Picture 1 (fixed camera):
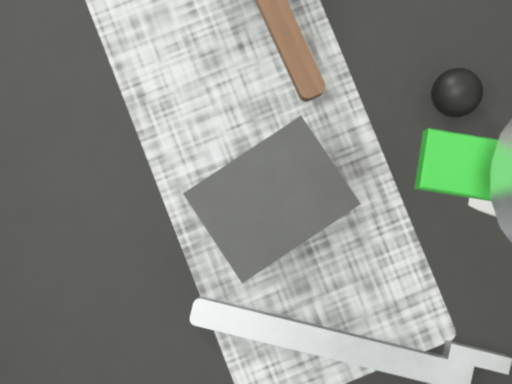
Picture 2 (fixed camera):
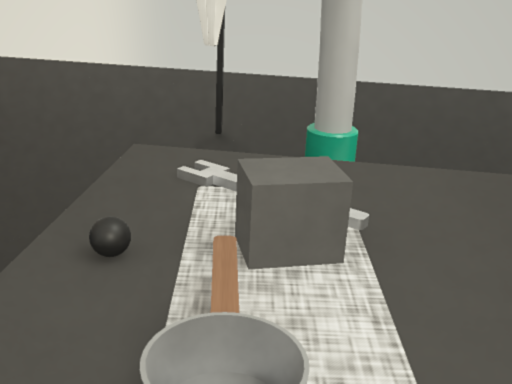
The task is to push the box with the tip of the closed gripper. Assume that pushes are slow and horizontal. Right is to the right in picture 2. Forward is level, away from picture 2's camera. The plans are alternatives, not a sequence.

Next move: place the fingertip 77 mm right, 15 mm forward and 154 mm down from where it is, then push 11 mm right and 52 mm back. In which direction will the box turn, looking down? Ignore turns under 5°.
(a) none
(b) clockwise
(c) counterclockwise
a

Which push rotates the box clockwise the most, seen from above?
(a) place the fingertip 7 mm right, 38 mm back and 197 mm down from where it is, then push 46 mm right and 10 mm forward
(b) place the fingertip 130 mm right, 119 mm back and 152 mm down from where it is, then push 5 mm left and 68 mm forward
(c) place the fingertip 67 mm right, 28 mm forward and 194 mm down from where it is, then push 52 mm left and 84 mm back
(a)
